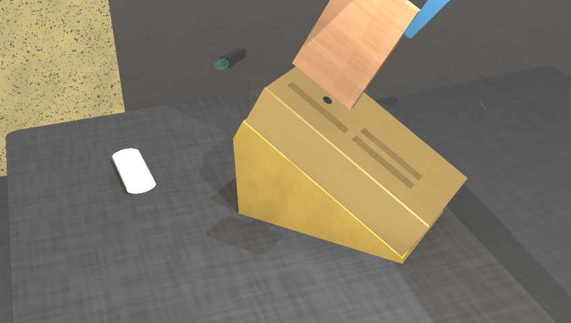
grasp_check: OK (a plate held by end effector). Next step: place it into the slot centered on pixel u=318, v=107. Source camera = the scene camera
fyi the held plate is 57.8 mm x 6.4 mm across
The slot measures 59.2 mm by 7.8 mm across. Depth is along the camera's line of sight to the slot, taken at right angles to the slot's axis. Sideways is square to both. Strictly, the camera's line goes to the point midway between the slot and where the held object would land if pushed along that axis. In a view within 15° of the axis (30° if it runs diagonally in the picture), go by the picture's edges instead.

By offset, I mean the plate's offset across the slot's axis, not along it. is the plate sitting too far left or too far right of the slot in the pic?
too far left
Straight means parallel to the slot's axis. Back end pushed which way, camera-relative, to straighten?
Toward the camera.
